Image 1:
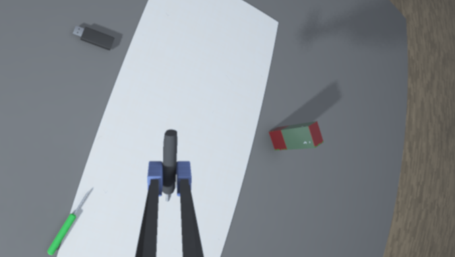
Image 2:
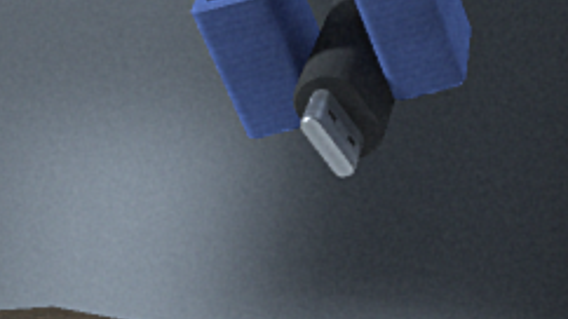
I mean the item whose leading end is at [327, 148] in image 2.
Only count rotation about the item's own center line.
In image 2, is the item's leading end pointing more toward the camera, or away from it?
toward

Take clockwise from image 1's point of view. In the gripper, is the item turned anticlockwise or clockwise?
clockwise

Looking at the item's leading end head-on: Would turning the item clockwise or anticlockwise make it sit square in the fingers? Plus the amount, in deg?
15° clockwise

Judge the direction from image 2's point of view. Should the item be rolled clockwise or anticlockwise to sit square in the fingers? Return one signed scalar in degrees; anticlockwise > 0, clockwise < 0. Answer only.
-15
